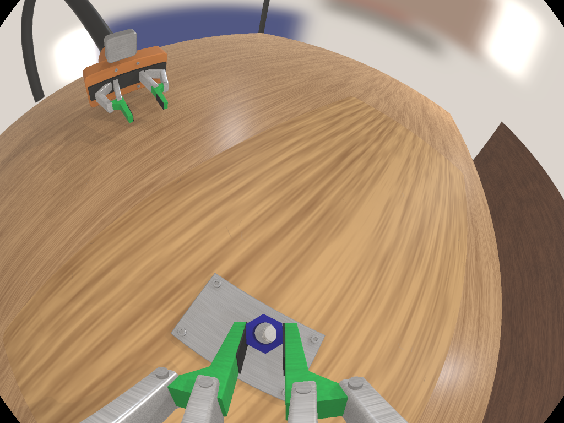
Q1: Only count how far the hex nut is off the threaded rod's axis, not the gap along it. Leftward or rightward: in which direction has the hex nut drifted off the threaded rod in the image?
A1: Leftward

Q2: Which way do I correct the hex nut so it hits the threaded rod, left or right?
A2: right

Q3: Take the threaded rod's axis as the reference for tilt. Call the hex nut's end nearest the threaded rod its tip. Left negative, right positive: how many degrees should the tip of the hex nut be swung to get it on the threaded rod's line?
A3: -11°

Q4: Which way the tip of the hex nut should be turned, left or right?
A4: It should be turned to the left.

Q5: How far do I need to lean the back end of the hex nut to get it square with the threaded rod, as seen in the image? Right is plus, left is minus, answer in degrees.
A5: 11°
